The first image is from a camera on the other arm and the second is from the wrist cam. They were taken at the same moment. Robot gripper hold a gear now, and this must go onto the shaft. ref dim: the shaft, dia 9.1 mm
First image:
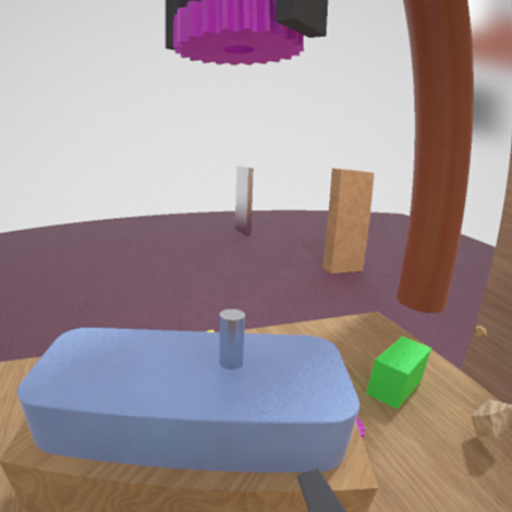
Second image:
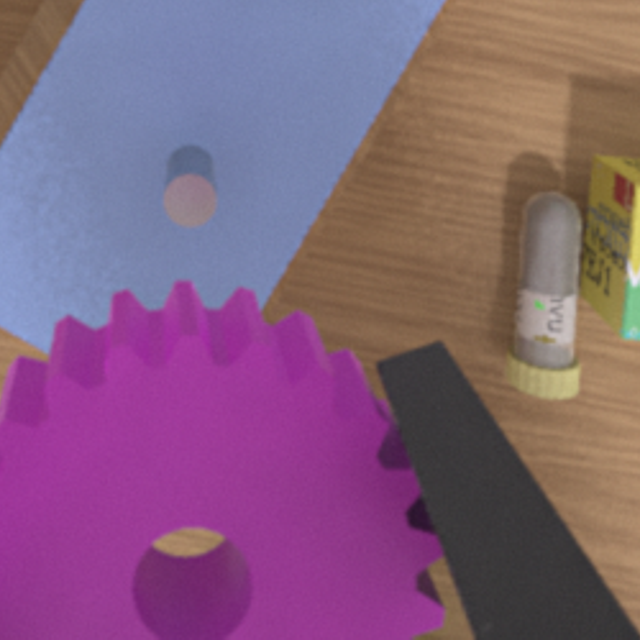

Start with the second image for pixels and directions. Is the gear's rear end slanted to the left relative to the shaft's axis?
no
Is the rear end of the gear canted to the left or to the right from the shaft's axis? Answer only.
right
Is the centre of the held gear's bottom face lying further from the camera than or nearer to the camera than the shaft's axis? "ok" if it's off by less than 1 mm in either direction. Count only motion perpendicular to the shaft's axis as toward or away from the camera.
ok
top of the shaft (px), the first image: (232, 314)
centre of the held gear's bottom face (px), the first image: (239, 49)
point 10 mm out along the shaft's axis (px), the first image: (233, 288)
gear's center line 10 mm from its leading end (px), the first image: (238, 22)
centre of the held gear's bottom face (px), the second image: (185, 503)
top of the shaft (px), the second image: (190, 200)
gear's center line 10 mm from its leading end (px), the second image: (191, 575)
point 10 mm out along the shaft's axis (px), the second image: (189, 219)
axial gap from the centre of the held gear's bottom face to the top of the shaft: 90.0 mm
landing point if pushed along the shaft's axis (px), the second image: (190, 201)
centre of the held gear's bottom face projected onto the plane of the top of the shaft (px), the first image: (232, 314)
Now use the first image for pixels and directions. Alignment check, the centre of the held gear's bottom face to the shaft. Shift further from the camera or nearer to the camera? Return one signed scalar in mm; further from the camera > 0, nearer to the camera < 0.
0.0
